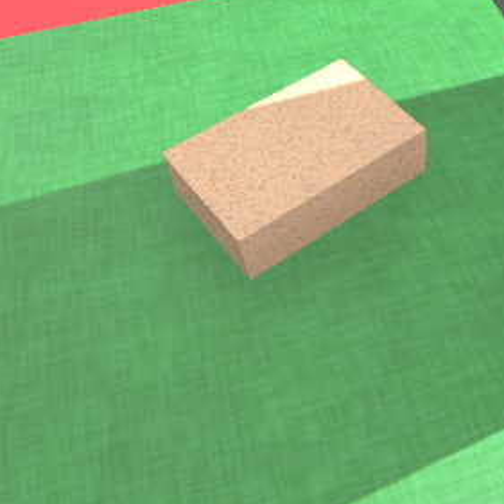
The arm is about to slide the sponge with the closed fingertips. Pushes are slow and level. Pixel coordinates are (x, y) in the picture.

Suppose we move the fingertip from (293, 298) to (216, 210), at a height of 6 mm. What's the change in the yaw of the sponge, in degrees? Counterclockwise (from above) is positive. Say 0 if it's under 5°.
-33
